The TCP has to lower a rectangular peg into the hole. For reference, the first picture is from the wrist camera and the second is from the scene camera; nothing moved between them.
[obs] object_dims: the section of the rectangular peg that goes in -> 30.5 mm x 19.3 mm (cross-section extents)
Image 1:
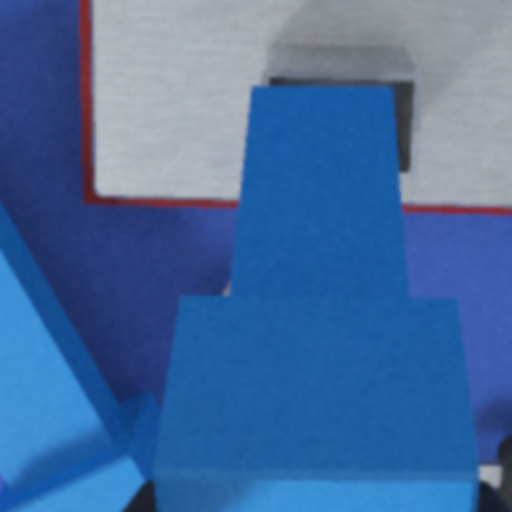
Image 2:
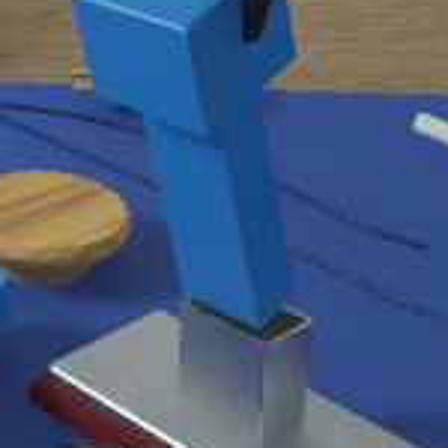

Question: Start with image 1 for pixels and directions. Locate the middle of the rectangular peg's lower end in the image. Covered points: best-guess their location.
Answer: [321, 125]
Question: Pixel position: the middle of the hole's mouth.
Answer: [340, 125]
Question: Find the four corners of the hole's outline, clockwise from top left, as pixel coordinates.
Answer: [269, 77], [414, 80], [410, 173], [267, 169]
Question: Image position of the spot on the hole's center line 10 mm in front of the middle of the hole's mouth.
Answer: [341, 134]
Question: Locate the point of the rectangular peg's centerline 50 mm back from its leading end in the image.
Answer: [319, 257]
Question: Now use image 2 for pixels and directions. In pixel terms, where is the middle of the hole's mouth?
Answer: [246, 311]
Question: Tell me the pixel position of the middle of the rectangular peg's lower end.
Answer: [238, 293]
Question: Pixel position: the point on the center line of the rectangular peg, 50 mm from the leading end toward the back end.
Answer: [214, 178]
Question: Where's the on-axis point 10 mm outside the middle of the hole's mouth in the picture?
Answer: [248, 284]
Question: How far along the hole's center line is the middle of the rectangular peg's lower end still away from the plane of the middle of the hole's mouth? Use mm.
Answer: 4.3 mm
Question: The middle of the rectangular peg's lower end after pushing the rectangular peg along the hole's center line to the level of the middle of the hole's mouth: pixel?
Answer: [237, 304]
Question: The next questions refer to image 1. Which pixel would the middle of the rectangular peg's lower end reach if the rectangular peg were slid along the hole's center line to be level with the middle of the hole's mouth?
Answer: [321, 121]
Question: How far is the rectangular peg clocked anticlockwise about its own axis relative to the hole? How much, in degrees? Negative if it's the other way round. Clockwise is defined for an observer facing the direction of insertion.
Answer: +2
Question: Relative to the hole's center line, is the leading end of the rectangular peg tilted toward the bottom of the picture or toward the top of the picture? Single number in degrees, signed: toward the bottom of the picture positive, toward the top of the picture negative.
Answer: -18
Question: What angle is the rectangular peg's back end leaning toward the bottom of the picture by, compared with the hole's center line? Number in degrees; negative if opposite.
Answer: +18
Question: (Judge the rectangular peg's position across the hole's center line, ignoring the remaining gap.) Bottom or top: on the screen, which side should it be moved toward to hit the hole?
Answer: bottom
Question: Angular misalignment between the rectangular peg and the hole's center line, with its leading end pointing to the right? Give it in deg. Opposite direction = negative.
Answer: +1
